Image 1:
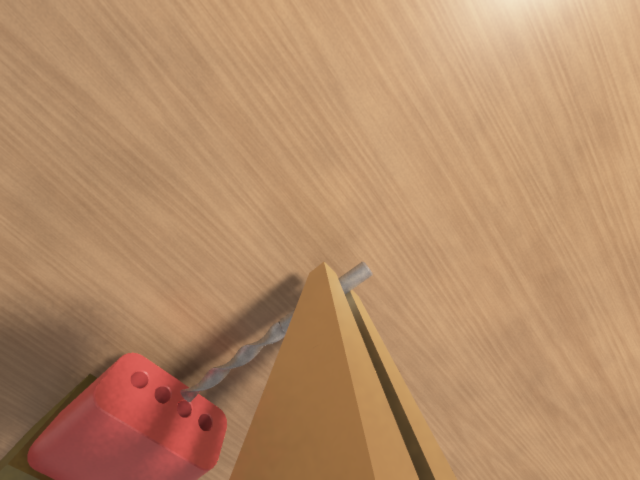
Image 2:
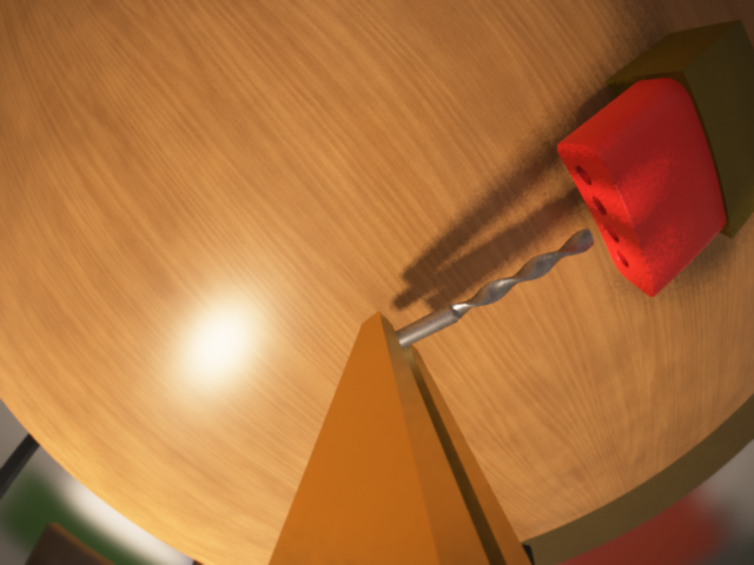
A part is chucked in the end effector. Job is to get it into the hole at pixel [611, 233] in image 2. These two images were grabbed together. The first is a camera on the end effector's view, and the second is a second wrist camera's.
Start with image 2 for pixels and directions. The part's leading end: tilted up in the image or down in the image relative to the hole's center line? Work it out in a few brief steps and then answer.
Leading end at (590, 236)
50 mm back along its center line: (438, 320)
If it were straight, that would be at (449, 340)
The difference has a component of 23.0 px up in the image
At about 3.44 px/mm, that's 23.0 / 3.44 = 6.7 mm
Its rear end leans asin(6.7 / 50) = 8° that way, so its leading end points down in the image
Answer: down
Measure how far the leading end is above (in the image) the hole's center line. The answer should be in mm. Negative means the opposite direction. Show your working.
Leading end at (590, 236), hole at (611, 233)
Gap along the axis ≈ 7.3 mm
Pushed straight in, it lands at (608, 221)
Its miss has a component of 11.3 px up in the image
Scale that way ≈ 3.52 px/mm
Offset = 11.3 / 3.52 = 3.2 mm
Answer: +3.2
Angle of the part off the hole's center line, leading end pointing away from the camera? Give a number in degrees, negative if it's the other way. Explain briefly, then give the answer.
Leading end at (590, 236)
50 mm back along its center line: (438, 320)
If it were straight, that would be at (449, 340)
The difference has a component of 0.1 px farther from the camera
At about 0.86 px/mm, that's 0.1 / 0.86 = 0.1 mm
Its rear end leans asin(0.1 / 50) = 0° that way
Answer: 0
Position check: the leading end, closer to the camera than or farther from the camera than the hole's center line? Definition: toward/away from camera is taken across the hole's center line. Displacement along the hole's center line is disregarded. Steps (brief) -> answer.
Image 2: leading end at (590, 236), hole at (611, 233)
Image 1: leading end at (185, 396), hole at (163, 394)
Let g be the gap along the axis, d the offset away from image 2's camera, and s the offset downward in image 2
s ≈ -3.2 mm
In image 2 it looks 5.2 mm out along the axis: 0.94 g + 0.33 d + 0.01 s = 5.2
In image 1 it looks 5.8 mm across the axis (down is positive): -0.82 d - 0.57 s = 5.8
Solving: g = 7.3 mm, d = -4.8 mm
Answer: closer
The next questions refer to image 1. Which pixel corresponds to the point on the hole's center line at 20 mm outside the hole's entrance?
(199, 363)
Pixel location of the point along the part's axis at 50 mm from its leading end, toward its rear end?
(296, 318)
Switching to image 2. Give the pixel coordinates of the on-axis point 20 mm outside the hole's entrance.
(561, 274)
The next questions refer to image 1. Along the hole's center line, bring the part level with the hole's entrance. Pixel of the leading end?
(172, 406)
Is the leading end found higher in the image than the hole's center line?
no
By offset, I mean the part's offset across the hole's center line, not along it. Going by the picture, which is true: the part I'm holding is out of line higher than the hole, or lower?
lower
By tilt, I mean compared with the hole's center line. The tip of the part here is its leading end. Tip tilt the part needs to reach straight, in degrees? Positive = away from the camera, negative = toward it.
+7°
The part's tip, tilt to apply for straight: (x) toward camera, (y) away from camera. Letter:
y
